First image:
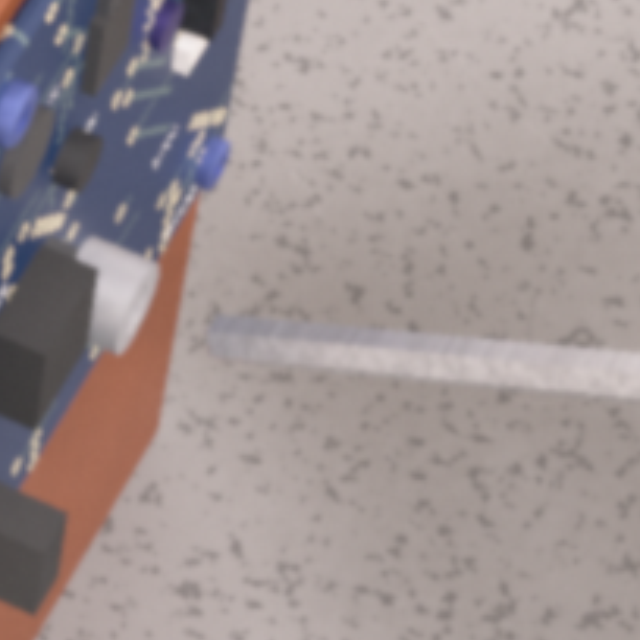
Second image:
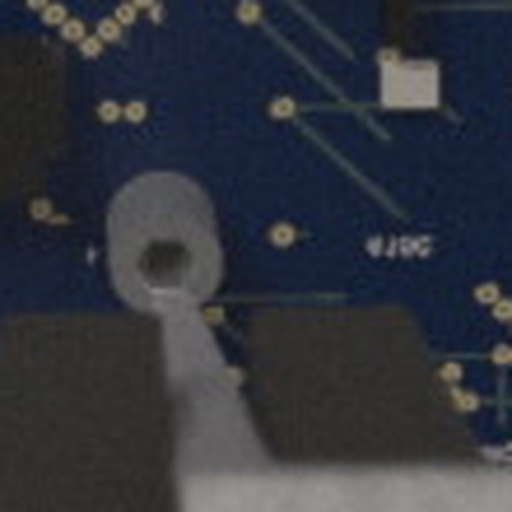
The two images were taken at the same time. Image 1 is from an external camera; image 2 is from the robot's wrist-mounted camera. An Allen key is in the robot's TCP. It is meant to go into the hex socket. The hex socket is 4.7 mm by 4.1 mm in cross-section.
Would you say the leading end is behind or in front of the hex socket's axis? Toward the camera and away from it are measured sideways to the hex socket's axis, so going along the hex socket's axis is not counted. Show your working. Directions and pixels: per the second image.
The second image: leading end at [174, 316], hex socket at [166, 266]
The first image: leading end at [217, 337], hex socket at [137, 309]
Let g be the gap along the axis, d the offset away from the second image's camera, and s the offset to the right in the second image
s ≈ 0.1 mm
In the second image it looks 3.4 mm out along the axis: 0.55 g + 0.83 d = 3.4
In the first image it looks 7.1 mm out along the axis: 0.98 g + 0.16 d + 0.09 s = 7.1
Solving: g = 7.4 mm, d = -0.8 mm
Answer: in front
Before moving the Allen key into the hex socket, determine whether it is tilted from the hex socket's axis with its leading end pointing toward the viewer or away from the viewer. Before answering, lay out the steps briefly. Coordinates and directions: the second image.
If it were straight, the Allen key would be seen about 35° from end-on
It's seen about 6° from end-on
Its rear end leans 35 - 6 = 29° toward the viewer, so its leading end points away from the viewer
Answer: away
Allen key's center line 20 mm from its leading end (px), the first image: [422, 357]
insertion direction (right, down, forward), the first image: [-0.86, -0.40, 0.32]
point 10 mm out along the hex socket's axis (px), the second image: [175, 349]
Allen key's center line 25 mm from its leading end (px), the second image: [187, 358]
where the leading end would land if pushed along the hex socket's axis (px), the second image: [167, 257]
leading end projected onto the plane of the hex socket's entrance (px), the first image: [138, 303]
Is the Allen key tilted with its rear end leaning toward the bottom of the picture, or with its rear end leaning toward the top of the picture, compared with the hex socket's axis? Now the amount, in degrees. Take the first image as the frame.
up, 15 degrees
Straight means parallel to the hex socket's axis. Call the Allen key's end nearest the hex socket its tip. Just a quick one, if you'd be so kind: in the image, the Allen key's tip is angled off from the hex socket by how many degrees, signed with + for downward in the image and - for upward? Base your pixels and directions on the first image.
+15°
